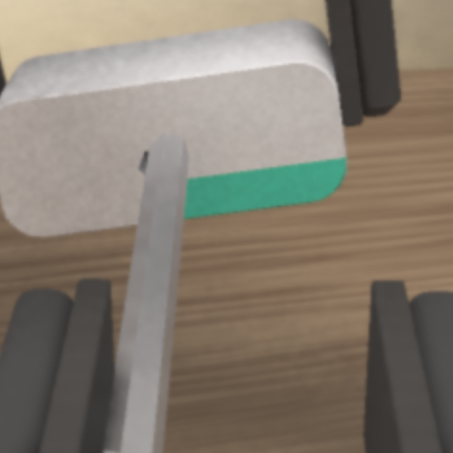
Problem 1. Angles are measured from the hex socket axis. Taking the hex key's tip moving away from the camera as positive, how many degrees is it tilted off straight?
-2°
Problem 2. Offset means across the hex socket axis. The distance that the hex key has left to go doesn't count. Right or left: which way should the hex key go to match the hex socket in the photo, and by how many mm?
Left, 1 mm
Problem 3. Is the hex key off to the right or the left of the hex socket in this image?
The right
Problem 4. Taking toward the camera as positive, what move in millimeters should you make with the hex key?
-4 mm
